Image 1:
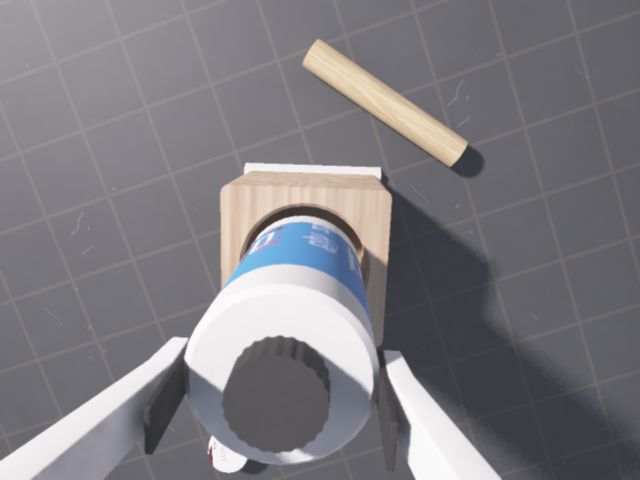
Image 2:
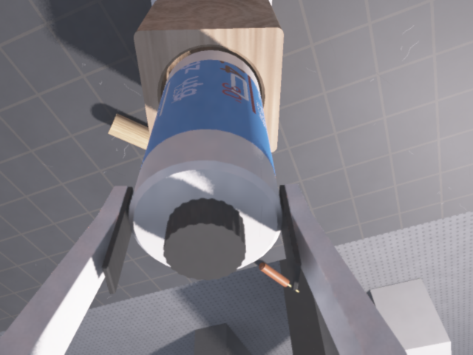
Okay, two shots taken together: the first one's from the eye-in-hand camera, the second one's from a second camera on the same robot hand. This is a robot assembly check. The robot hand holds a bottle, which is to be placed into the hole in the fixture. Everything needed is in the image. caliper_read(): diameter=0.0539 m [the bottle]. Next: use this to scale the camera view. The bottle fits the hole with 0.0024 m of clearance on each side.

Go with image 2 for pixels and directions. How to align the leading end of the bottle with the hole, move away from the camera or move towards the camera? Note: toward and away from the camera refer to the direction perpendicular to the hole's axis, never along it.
Away
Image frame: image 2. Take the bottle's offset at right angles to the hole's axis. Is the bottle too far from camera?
No
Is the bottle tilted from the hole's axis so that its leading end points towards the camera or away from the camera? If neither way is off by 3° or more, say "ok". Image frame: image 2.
ok
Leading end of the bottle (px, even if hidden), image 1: (303, 271)
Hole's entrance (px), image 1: (304, 267)
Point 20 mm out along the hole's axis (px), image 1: (301, 280)
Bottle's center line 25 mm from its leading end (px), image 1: (299, 287)
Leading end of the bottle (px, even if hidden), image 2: (212, 95)
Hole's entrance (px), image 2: (211, 98)
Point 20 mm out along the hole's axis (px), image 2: (210, 114)
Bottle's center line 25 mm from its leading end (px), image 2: (211, 116)
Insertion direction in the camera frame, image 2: [-0.03, -0.59, 0.81]
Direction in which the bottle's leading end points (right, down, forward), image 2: [-0.03, -0.59, 0.80]
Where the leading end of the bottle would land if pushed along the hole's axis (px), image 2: (212, 95)
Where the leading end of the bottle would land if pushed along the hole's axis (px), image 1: (303, 271)
